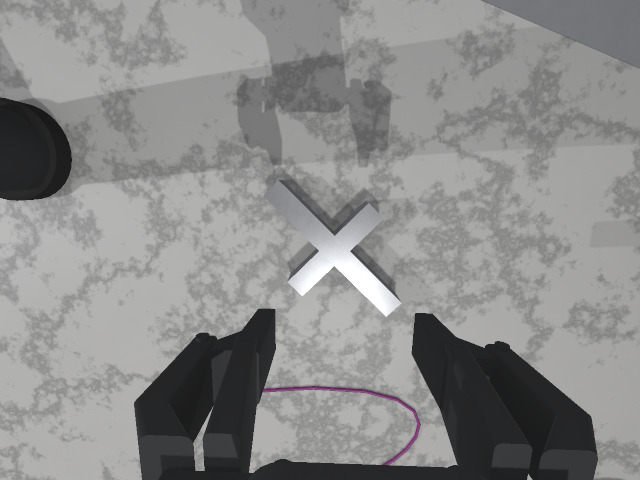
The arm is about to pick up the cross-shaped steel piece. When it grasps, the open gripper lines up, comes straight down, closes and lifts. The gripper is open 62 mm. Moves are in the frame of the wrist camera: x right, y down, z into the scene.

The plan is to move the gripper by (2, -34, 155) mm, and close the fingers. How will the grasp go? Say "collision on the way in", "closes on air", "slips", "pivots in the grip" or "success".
success

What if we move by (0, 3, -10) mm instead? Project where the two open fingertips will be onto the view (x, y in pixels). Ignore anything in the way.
(272, 344) and (420, 349)

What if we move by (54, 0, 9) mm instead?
(390, 324) and (520, 328)
